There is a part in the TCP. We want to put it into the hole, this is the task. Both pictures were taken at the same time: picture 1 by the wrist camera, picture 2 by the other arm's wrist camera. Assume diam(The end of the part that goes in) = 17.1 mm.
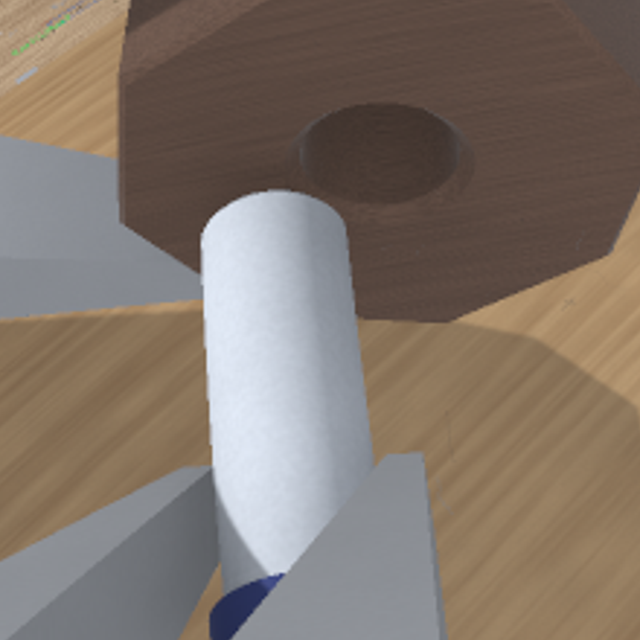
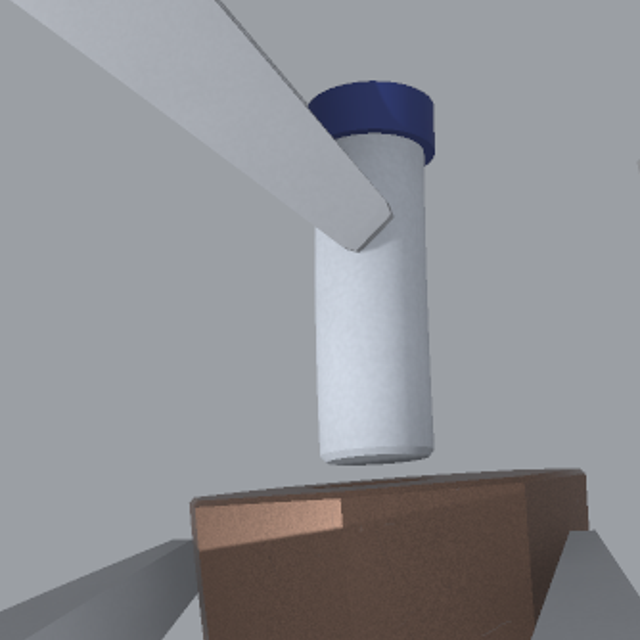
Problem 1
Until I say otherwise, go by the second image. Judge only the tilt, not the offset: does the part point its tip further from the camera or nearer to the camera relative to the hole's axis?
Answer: nearer

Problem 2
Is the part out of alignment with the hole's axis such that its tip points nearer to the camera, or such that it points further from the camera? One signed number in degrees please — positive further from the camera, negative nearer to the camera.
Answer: -5.4

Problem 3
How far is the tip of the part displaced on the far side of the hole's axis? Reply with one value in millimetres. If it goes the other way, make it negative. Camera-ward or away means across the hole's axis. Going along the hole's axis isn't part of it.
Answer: -14.5

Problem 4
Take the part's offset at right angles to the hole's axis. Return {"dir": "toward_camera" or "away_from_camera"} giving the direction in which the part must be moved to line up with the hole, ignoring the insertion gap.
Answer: {"dir": "away_from_camera"}

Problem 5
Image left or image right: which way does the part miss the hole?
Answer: Image right
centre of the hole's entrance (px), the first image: x=380, y=166
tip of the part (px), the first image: x=273, y=233
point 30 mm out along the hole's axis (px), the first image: x=383, y=392
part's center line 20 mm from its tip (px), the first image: x=285, y=376
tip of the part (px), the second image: x=377, y=459
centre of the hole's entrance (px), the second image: x=369, y=483
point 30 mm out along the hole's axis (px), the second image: x=359, y=300
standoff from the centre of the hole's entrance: 3.7 mm
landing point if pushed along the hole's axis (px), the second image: x=379, y=484
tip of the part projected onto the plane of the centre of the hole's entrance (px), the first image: x=274, y=208

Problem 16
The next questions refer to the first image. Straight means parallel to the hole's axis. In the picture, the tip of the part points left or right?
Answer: left
